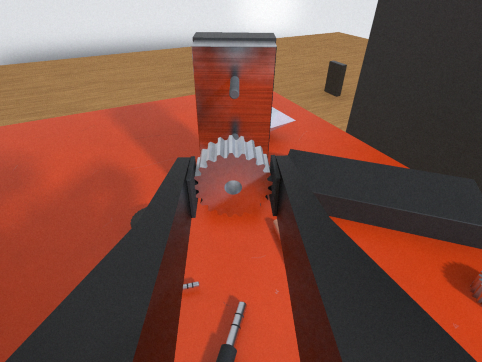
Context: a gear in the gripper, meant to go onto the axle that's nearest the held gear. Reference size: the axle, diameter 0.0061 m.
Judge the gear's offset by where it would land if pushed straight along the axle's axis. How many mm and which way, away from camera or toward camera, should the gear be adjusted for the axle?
3.8 mm toward the camera.

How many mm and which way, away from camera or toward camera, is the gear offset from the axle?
3.8 mm away from the camera.
